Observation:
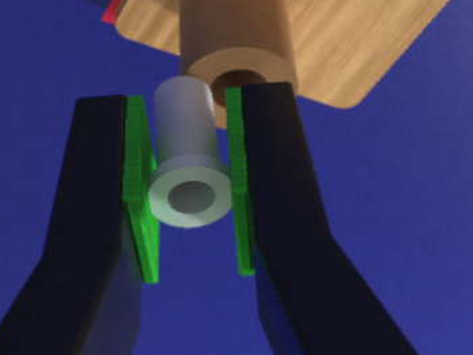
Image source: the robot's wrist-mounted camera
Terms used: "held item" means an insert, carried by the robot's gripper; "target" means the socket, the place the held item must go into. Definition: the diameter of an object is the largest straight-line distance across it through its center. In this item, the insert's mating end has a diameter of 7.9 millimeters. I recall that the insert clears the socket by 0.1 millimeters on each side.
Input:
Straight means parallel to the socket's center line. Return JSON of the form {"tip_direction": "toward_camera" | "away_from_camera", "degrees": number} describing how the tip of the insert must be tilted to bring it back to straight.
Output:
{"tip_direction": "toward_camera", "degrees": 5.6}
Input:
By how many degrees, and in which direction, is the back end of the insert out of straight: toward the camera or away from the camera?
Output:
5.6°, toward the camera
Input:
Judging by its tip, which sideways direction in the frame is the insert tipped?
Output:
Left
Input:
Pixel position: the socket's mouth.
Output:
(239, 90)
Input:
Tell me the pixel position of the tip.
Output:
(182, 98)
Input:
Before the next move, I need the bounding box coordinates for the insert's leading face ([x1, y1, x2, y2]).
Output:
[153, 75, 211, 119]
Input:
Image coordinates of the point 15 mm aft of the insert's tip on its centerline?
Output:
(189, 177)
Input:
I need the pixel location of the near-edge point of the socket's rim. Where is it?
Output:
(239, 69)
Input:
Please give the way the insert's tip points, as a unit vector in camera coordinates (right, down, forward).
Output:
[-0.12, -0.61, 0.78]
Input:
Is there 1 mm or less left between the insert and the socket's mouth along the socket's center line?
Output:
yes
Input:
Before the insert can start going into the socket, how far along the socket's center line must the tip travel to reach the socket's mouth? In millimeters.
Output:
0.6 mm
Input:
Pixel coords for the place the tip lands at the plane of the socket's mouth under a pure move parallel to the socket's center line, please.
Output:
(182, 95)
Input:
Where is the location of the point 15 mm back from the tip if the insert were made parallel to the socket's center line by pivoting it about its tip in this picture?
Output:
(183, 185)
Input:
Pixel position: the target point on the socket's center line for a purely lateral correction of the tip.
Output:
(239, 93)
